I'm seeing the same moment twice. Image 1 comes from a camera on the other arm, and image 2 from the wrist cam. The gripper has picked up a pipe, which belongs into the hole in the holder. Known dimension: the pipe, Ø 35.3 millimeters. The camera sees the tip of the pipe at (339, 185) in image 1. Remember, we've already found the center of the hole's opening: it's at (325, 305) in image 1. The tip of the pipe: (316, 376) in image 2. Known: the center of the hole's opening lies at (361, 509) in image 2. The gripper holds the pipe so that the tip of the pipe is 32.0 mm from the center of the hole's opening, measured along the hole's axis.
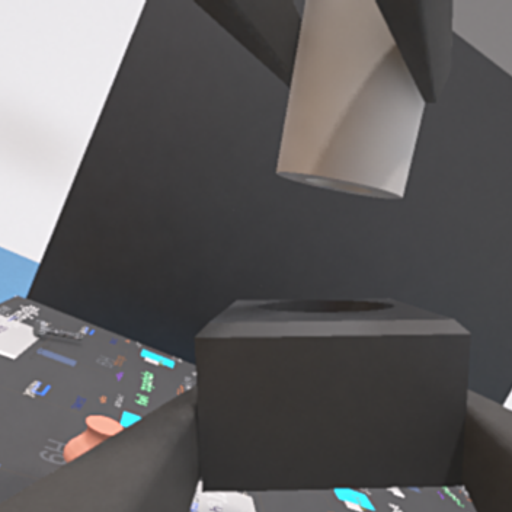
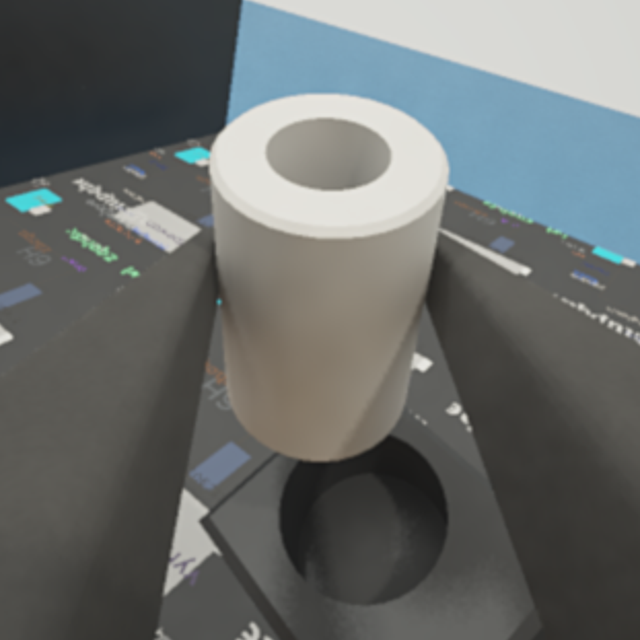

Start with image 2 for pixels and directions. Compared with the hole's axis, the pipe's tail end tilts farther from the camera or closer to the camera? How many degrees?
farther, 0.5°
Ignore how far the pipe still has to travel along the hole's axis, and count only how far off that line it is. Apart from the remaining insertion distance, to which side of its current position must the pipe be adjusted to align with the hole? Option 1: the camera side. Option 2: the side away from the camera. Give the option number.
1
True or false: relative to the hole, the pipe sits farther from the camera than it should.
True
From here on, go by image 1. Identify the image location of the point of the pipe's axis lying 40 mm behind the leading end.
(371, 24)
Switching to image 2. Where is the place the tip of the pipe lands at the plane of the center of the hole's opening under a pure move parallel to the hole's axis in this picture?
(340, 454)
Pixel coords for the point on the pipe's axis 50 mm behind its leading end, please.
(327, 174)
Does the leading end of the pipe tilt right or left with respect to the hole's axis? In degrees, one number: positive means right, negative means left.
-12.3
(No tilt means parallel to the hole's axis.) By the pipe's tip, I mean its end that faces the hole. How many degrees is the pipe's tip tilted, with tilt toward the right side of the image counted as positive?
-12.3°
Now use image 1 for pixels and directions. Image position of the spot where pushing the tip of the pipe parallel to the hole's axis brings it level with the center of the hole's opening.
(338, 301)
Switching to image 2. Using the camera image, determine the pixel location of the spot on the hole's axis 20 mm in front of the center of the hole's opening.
(348, 465)
